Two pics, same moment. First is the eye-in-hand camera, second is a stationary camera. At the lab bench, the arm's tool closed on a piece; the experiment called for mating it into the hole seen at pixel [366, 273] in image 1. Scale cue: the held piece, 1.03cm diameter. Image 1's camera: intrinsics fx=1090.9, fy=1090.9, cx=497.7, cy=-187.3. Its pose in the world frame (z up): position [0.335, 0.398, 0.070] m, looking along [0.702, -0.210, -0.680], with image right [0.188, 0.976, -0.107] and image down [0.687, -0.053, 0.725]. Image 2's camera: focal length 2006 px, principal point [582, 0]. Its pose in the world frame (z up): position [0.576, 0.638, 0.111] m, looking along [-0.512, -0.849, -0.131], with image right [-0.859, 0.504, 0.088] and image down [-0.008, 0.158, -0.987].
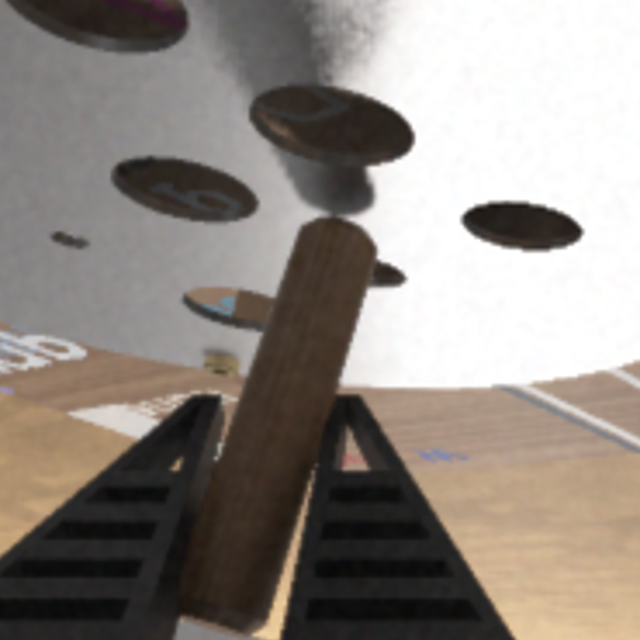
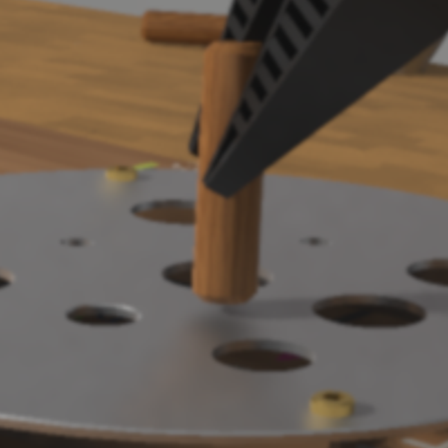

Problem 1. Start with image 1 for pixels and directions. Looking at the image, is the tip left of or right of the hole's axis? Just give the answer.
left
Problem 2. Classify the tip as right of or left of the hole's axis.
left
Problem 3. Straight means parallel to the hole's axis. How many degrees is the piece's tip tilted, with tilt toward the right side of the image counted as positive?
7°
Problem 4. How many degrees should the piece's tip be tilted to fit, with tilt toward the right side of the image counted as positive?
-7°
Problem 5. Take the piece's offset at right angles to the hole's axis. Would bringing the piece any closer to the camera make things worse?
Yes
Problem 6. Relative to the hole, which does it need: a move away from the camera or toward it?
away
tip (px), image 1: [342, 230]
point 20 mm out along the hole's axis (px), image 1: [336, 435]
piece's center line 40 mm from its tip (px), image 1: [215, 618]
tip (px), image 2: [224, 300]
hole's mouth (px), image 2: [103, 314]
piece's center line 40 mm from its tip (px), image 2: [237, 47]
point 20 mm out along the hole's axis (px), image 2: [110, 188]
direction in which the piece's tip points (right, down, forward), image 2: [-0.05, 1.00, 0.02]
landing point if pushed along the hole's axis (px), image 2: [223, 311]
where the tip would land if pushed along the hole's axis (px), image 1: [345, 215]
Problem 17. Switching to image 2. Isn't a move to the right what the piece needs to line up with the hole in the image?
No
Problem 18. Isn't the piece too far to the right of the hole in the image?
Yes
